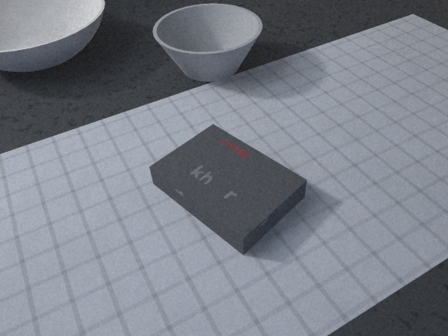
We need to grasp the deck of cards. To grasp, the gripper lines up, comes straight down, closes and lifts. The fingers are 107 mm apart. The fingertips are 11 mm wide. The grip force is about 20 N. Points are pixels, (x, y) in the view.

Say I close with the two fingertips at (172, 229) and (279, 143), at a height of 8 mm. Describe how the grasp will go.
It's held firmly, and lifts cleanly.
